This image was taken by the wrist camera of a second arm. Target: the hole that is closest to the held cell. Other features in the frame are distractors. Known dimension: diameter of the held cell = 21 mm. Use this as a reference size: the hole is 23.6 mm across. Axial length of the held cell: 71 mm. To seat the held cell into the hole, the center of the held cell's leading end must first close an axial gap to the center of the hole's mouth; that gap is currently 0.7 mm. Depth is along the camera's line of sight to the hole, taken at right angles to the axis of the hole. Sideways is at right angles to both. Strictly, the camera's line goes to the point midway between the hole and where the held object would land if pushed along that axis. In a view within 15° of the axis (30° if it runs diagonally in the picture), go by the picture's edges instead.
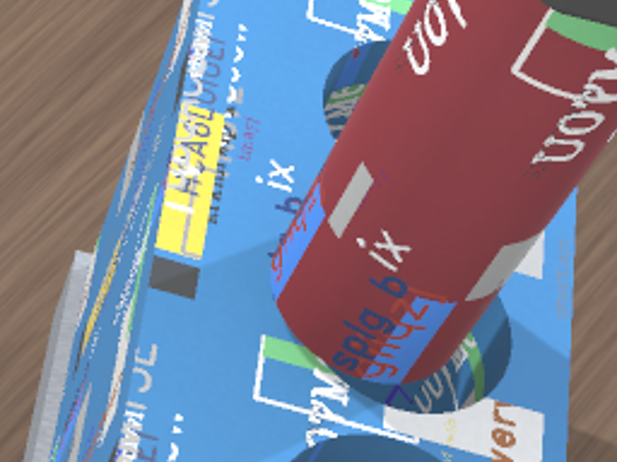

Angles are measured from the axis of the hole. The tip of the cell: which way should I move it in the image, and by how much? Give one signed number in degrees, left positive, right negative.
-2°
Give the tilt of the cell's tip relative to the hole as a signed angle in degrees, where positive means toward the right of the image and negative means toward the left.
-2°
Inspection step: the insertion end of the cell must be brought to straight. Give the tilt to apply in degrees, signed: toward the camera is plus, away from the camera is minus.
-3°
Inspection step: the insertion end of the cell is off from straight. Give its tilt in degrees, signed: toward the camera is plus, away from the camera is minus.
3°
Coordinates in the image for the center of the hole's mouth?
(406, 316)
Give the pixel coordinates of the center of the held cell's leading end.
(366, 300)
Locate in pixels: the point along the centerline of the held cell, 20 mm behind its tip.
(447, 172)
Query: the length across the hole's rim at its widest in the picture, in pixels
229 px
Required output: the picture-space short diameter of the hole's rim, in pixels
172 px
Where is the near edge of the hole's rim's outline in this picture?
(360, 393)
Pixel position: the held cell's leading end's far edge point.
(403, 238)
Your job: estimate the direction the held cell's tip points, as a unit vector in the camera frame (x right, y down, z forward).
[-0.34, 0.46, 0.82]
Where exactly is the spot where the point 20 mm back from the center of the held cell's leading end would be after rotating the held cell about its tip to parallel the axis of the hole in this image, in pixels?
(438, 175)
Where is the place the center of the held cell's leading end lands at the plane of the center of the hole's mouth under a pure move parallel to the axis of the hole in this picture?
(363, 304)
